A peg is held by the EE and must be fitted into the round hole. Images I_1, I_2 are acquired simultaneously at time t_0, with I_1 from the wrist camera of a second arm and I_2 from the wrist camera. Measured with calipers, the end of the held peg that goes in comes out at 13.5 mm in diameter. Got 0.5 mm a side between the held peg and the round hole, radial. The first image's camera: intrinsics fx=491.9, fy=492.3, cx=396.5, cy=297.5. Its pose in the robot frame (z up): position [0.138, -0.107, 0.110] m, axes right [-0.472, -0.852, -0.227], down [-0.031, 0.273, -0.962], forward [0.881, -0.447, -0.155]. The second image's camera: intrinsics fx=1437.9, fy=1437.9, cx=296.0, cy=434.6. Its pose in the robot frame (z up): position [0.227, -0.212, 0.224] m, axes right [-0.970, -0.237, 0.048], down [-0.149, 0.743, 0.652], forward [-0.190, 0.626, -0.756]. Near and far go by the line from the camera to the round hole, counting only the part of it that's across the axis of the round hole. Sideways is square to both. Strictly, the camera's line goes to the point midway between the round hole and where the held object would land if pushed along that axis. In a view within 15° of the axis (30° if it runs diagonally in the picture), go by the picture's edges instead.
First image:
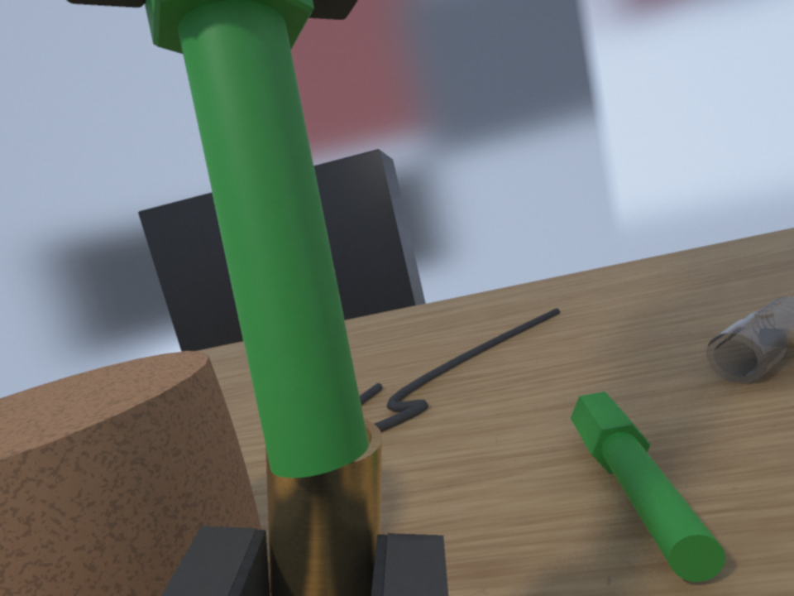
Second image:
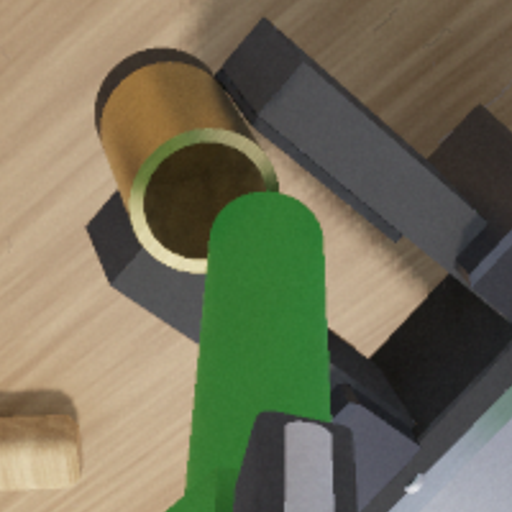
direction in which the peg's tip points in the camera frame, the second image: [0.00, -0.58, 0.82]
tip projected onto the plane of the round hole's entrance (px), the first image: (320, 466)
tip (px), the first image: (320, 455)
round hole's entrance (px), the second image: (205, 202)

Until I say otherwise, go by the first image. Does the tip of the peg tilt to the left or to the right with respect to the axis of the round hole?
right
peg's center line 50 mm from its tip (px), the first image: (245, 87)
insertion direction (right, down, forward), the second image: [-0.24, -0.51, 0.83]
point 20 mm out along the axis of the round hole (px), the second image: (242, 274)
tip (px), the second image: (266, 243)

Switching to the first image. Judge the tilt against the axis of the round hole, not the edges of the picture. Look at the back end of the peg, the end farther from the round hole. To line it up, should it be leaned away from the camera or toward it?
Toward it

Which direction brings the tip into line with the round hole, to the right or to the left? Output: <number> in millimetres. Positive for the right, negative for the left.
+0.6

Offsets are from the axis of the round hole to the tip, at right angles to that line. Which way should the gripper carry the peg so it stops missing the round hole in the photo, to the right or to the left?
It should carry it to the right.
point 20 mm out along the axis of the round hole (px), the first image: (323, 311)

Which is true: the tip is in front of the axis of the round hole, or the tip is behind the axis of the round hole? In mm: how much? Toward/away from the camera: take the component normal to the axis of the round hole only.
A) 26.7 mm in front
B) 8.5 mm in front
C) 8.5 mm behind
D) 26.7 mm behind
B

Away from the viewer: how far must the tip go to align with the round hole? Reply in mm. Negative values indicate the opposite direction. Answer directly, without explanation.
+8.5
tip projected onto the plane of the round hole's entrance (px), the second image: (263, 237)
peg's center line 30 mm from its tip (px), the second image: (262, 383)
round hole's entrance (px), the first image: (324, 437)
